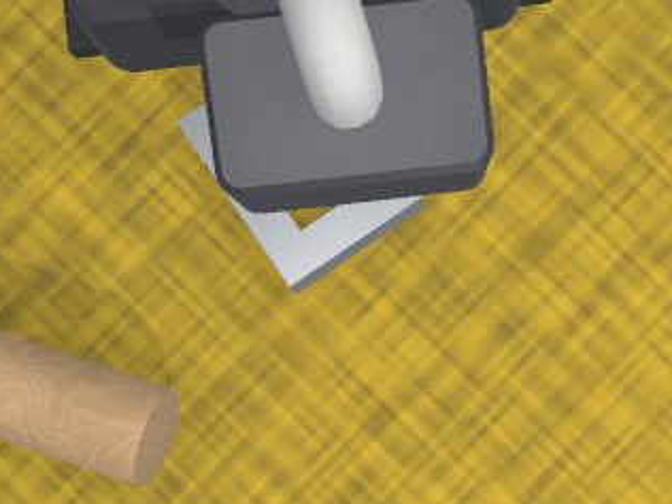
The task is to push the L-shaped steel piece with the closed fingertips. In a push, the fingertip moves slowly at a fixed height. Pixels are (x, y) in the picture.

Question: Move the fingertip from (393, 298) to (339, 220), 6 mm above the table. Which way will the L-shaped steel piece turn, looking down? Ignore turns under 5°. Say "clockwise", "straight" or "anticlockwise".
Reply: anticlockwise
